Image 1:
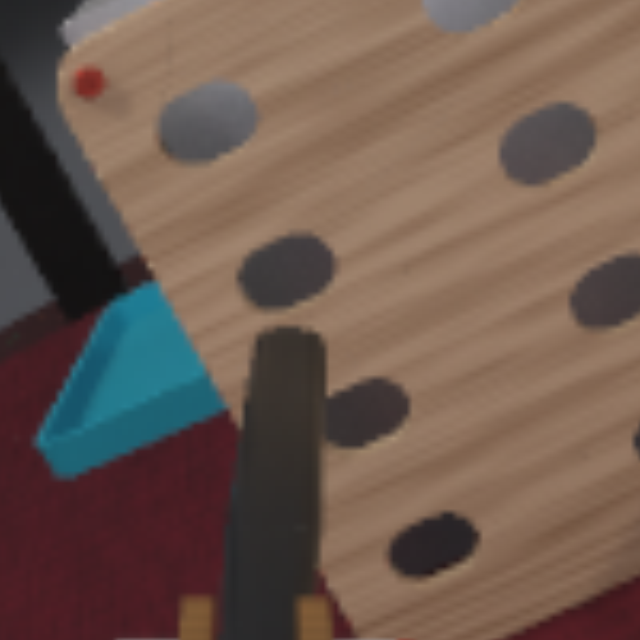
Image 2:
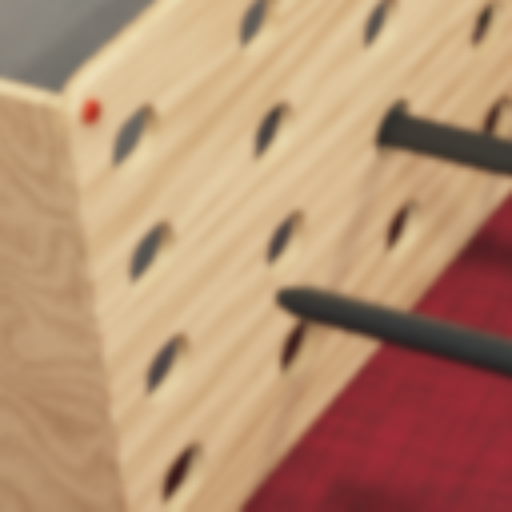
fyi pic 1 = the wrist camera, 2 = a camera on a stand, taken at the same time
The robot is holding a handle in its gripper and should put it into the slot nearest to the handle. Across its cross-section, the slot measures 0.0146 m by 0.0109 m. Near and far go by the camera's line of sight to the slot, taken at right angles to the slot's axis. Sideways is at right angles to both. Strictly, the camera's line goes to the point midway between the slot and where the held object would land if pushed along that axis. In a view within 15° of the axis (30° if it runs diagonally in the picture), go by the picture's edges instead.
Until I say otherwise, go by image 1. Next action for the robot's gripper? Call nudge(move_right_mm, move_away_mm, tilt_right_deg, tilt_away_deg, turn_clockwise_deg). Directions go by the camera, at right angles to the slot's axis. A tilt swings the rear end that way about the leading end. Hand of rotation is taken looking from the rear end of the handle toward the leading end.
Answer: nudge(-0.2, -0.3, 2, 1, -27)
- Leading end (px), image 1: (289, 339)
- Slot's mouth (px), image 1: (287, 275)
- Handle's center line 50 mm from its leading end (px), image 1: (276, 497)
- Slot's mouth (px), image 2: (152, 256)
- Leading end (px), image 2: (282, 295)
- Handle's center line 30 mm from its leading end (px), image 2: (432, 337)
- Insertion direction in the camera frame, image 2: [-0.84, -0.11, 0.52]
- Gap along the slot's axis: 27 mm
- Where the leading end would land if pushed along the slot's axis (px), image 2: (152, 257)
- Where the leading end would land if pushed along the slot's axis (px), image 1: (288, 277)
